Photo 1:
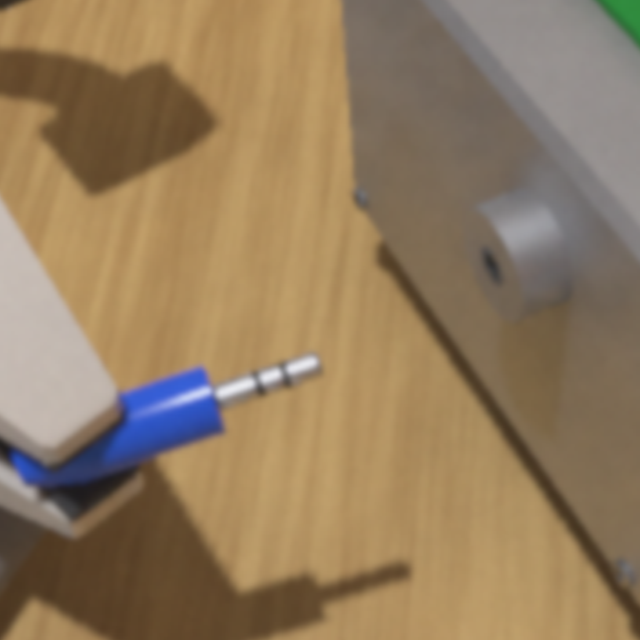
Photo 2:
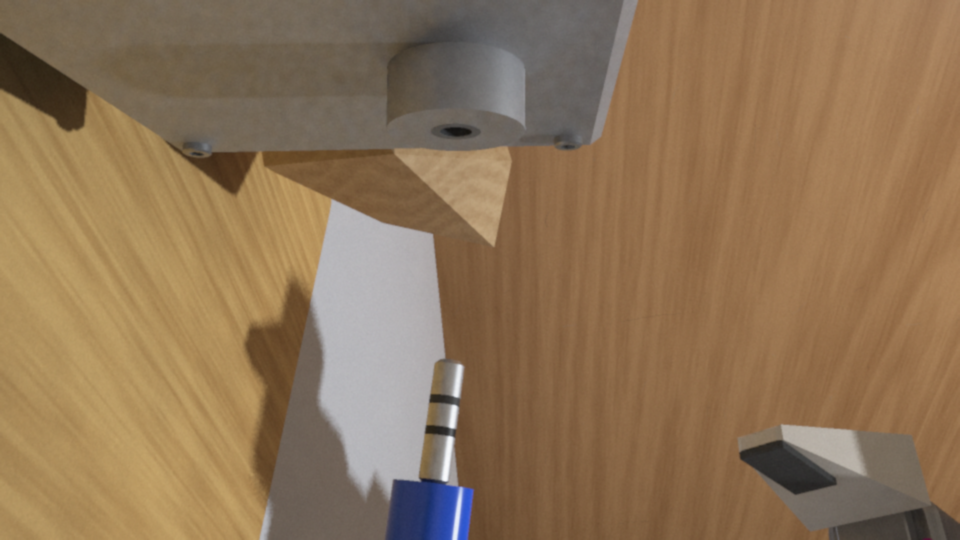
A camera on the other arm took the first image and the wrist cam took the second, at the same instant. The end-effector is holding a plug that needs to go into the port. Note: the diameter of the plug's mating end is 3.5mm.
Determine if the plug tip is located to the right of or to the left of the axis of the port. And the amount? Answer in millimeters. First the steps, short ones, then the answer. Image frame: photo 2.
Tip at [450, 361], port at [455, 131]
Gap along the axis ≈ 26.7 mm
Pushed straight in, it lands at [451, 139]
Its miss has a component of 4.8 px to the left
Scale that way ≈ 8.37 px/mm
Offset = 4.8 / 8.37 = 0.6 mm
So: 0.6 mm left
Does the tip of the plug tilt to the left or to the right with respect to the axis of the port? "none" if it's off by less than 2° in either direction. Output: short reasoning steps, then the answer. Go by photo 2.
Tip at [450, 361]
10 mm back along its center line: [438, 448]
If it were straight, that would be at [449, 448]
The difference has a component of 11.2 px to the left
At about 8.8 px/mm, that's 11.2 / 8.8 = 1.3 mm
Its tail end leans asin(1.3 / 10) = 7° that way, so its tip points to the right
So: Right
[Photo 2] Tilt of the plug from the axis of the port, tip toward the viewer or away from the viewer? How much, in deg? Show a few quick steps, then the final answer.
Tip at [450, 361]
10 mm back along its center line: [438, 448]
If it were straight, that would be at [449, 448]
The difference has a component of 1.2 px toward the viewer
At about 0.74 px/mm, that's 1.2 / 0.74 = 1.6 mm
Its tail end leans asin(1.6 / 10) = 9° that way, so its tip points away from the viewer
So: 9° away
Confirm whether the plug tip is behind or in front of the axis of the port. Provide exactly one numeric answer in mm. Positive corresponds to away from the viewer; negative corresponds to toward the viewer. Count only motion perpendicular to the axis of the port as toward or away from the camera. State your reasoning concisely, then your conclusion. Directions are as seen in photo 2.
Photo 2: tip at [450, 361], port at [455, 131]
Photo 1: tip at [320, 363], port at [492, 266]
Let g be the gap along the axis, d the offset away from photo 2's camera, and s the offset to the right in photo 2
s ≈ -0.6 mm
In photo 2 it looks 26.4 mm out along the axis: 0.95 g + 0.3 d = 26.4
In photo 1 it looks 2.9 mm across the axis (down is positive): 0.86 d - 0.51 s = 2.9
Solving: g = 26.8 mm, d = 3.0 mm
So: 3.0
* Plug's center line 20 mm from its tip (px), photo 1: [169, 414]
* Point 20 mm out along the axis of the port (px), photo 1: [357, 322]
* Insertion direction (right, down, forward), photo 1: [0.88, -0.38, 0.29]
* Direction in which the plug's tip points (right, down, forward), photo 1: [0.94, -0.32, 0.10]
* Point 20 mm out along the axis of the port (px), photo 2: [455, 300]
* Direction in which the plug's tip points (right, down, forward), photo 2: [0.12, -0.94, 0.31]
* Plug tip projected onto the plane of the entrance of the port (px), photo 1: [503, 285]
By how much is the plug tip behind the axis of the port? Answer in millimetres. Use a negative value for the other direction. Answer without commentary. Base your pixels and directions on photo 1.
-1.1
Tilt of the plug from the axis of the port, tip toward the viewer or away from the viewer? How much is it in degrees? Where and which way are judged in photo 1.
11° toward
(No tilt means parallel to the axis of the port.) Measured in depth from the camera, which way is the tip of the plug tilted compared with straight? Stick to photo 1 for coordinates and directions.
Toward the camera
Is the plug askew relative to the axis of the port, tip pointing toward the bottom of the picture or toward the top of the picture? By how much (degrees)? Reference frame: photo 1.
4° down
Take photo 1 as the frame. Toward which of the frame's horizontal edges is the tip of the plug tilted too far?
Toward the bottom edge
